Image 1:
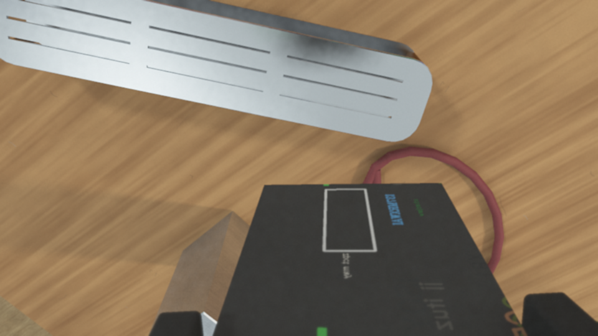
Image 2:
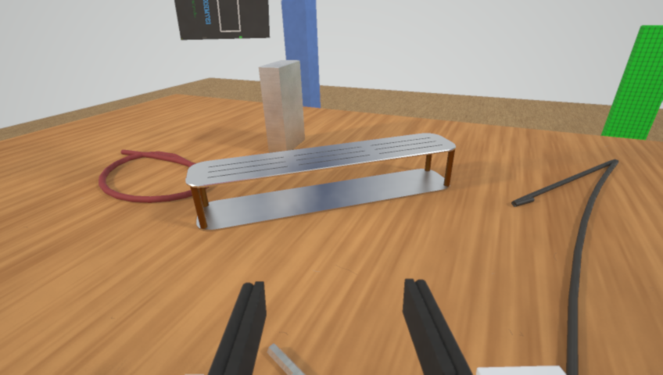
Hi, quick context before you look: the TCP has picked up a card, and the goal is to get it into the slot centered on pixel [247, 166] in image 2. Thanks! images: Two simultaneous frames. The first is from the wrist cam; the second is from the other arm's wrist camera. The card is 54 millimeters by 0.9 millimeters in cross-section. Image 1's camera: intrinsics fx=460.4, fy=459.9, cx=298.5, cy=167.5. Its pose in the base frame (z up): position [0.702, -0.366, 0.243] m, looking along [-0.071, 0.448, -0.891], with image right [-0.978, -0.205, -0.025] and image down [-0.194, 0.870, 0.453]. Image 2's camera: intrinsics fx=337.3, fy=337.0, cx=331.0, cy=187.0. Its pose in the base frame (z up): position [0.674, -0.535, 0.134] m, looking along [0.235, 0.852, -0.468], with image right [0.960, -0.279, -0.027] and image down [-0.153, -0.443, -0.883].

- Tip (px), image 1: (351, 184)
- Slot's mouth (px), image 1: (340, 87)
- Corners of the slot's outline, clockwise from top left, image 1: (285, 74), (395, 98), (394, 100), (285, 77)
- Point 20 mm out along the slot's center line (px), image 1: (343, 101)
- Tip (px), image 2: (227, 38)
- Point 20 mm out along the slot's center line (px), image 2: (243, 140)
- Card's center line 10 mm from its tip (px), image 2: (226, 20)
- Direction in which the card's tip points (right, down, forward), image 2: [-0.06, 0.85, 0.52]
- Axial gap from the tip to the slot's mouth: 83 mm
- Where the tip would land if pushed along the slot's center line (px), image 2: (247, 163)
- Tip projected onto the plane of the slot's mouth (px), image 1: (337, 98)

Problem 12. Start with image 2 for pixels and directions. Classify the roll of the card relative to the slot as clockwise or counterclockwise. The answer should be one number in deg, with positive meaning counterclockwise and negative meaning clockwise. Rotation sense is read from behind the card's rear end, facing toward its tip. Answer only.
14

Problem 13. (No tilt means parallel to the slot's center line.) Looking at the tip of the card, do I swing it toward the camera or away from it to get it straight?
Toward

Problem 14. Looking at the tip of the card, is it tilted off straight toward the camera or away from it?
Away

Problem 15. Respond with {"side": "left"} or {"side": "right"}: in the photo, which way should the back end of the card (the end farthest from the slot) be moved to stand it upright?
{"side": "left"}

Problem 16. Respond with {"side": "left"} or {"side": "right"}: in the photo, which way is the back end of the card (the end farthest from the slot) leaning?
{"side": "right"}

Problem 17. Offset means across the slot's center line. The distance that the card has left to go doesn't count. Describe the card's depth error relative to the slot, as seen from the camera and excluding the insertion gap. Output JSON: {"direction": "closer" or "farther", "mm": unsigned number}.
{"direction": "farther", "mm": 5}

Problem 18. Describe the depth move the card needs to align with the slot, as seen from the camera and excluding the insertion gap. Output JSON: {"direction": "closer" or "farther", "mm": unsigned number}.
{"direction": "closer", "mm": 5}

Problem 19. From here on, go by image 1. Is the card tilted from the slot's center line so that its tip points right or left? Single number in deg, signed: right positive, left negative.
1

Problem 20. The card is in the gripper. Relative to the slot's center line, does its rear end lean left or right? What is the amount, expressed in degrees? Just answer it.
Left, 1 degree
